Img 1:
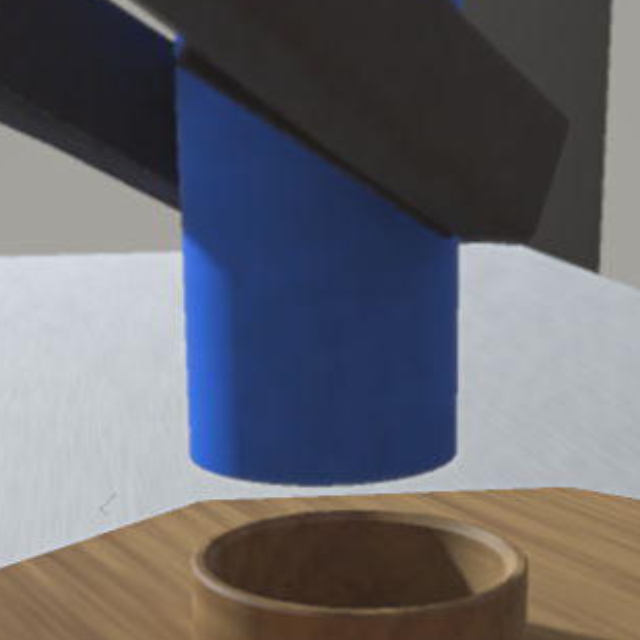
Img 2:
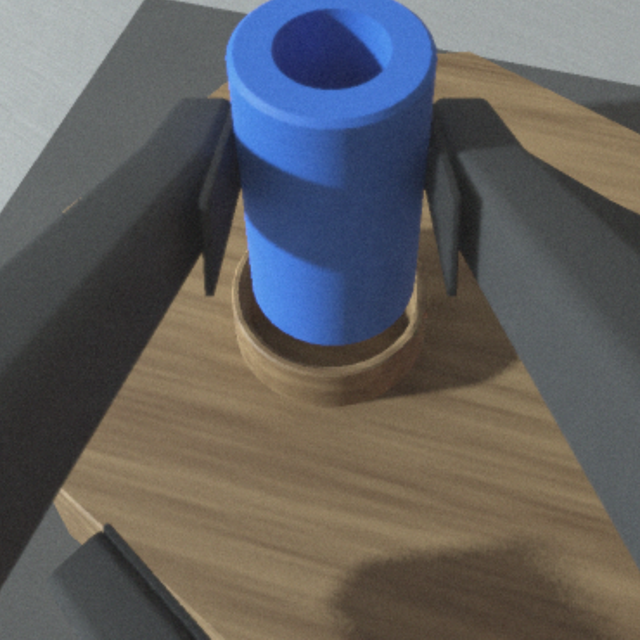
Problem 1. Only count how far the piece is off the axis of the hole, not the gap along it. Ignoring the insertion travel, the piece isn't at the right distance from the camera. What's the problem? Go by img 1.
It's too close to the camera.
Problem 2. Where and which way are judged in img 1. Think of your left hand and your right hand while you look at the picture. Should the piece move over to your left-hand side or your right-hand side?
It should move over to the right-hand side.
